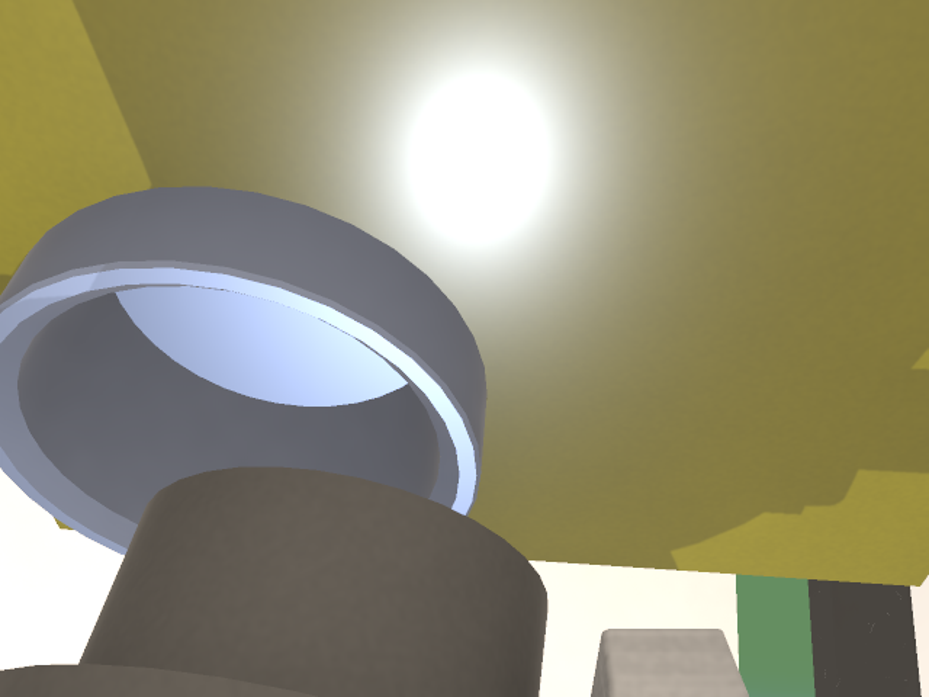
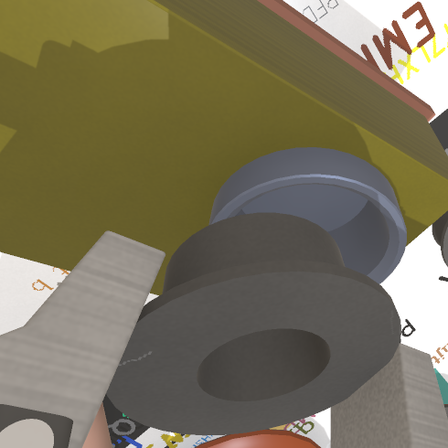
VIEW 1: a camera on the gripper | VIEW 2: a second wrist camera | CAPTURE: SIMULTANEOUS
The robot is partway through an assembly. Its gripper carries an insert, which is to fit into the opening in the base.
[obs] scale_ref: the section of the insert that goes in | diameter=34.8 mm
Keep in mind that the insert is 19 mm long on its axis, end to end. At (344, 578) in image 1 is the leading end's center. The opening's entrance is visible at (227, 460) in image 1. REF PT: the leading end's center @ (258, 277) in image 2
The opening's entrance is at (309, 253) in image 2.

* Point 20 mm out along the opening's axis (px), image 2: (314, 331)

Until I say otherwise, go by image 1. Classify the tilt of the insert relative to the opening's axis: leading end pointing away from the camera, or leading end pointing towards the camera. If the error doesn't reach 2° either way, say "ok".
Towards

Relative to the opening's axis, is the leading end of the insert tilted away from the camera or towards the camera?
Towards
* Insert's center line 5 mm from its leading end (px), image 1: (329, 635)
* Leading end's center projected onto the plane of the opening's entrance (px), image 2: (260, 235)
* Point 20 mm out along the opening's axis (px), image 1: (162, 660)
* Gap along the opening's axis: 12 mm

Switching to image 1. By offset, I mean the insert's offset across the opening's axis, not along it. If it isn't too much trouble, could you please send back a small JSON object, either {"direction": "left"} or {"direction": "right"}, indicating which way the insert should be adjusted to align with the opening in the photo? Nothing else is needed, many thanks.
{"direction": "left"}
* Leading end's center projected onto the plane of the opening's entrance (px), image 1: (364, 468)
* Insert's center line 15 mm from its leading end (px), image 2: (264, 346)

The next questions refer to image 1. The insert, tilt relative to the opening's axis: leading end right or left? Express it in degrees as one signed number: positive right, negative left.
3

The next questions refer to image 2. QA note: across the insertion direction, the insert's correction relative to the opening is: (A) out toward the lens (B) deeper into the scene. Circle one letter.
B

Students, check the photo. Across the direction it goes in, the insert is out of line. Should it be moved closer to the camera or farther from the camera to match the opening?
Farther
